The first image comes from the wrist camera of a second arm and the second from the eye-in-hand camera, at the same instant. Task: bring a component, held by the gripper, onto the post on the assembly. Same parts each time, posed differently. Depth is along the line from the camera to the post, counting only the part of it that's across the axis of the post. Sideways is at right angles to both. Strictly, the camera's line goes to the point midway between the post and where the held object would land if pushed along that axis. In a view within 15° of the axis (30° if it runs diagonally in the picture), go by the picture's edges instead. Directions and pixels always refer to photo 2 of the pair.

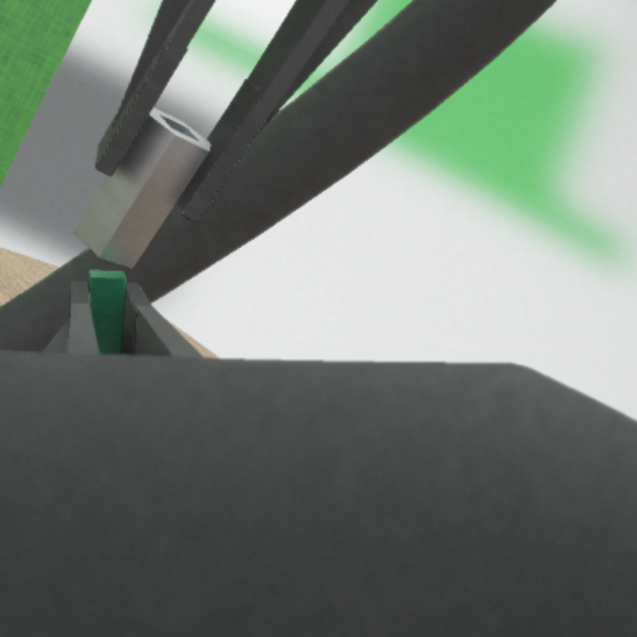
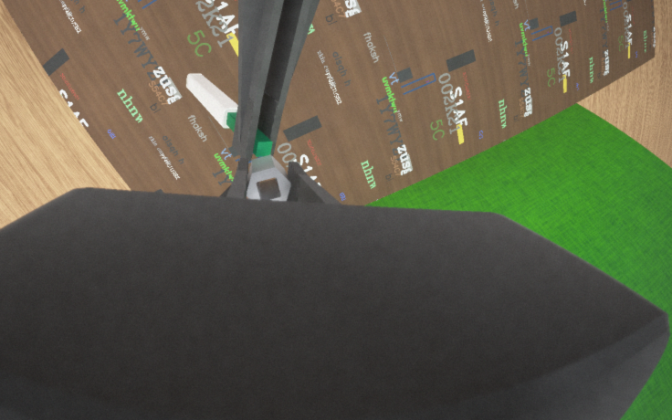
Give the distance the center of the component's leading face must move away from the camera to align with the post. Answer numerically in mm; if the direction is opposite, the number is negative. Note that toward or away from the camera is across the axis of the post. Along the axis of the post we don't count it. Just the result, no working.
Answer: -8.5
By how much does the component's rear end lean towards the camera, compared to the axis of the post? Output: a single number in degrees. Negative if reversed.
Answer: 31
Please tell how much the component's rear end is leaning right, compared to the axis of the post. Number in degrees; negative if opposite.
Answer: -5
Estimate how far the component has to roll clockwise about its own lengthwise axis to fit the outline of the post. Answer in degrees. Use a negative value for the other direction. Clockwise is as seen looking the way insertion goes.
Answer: 19
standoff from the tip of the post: 6.2 mm

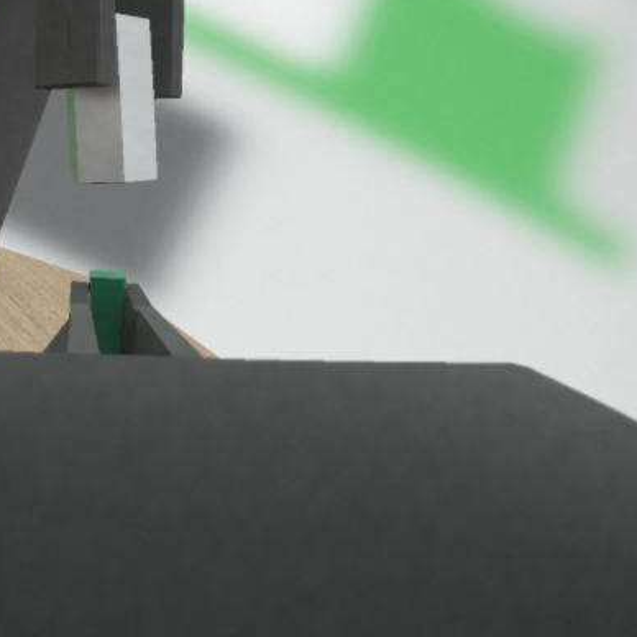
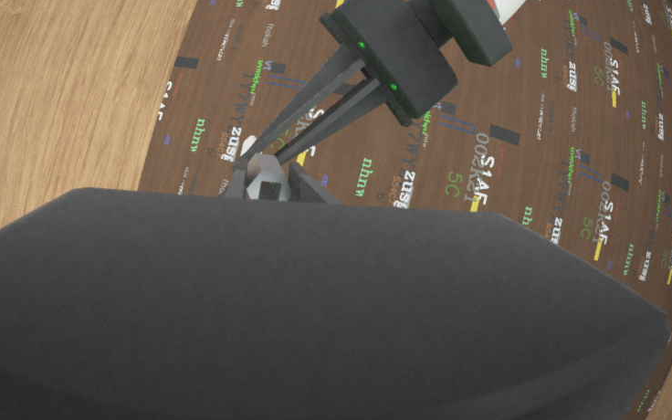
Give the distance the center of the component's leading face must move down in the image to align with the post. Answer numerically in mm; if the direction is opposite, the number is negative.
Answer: 5.5
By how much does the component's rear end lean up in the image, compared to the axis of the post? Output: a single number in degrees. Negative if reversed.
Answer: -4
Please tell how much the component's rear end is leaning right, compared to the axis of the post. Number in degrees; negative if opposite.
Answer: 3
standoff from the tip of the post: 25.3 mm

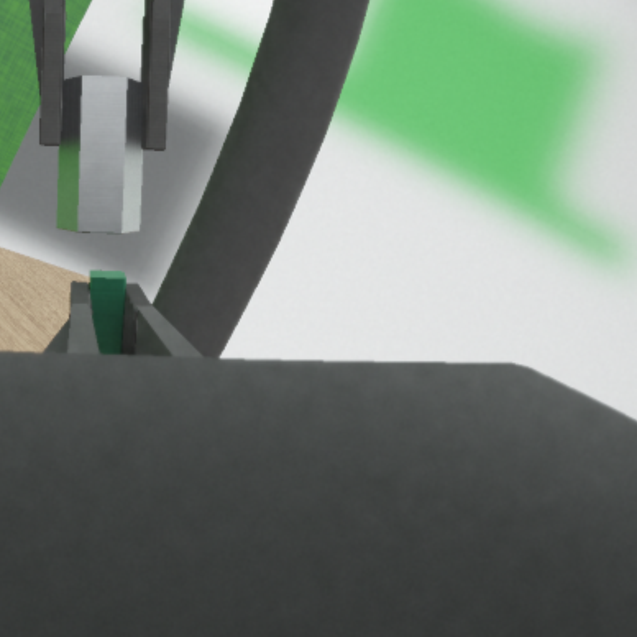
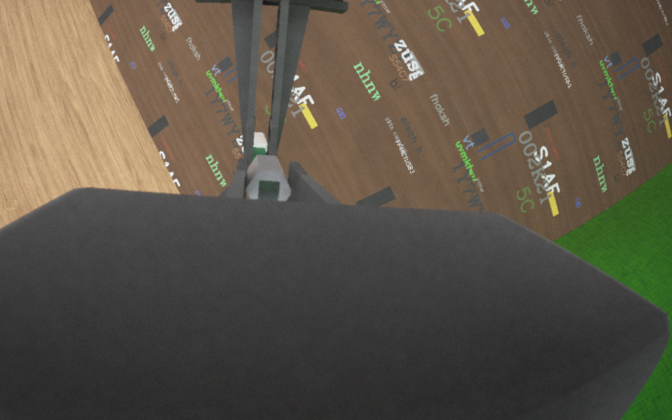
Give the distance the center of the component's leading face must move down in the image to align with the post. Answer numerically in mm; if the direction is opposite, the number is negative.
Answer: -1.4
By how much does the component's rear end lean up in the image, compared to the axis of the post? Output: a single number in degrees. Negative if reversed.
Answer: -2
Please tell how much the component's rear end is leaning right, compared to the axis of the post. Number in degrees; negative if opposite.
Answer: 0
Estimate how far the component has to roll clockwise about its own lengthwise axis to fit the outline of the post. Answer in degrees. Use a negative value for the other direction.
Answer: 0
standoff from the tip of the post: 11.7 mm

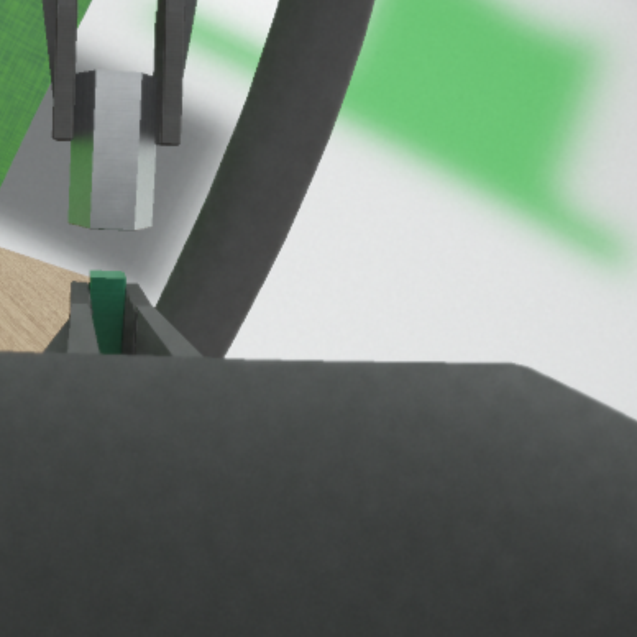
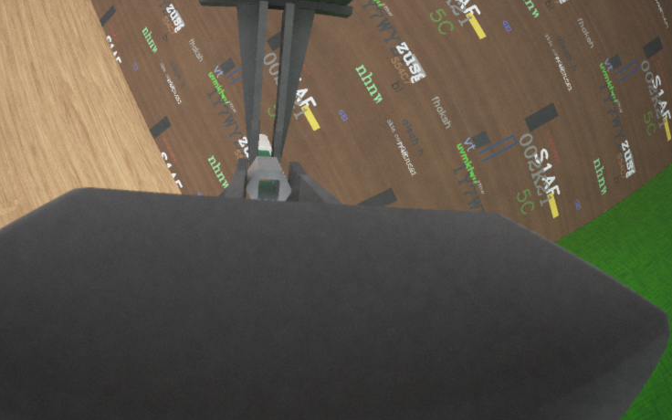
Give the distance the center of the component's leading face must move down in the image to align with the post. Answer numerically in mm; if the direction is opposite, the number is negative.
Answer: 0.0
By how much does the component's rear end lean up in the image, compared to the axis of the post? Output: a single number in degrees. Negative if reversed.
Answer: 0
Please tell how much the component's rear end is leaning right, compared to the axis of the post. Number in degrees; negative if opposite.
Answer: 0
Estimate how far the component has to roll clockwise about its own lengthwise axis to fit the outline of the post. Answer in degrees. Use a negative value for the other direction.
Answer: 0
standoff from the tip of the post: 13.2 mm
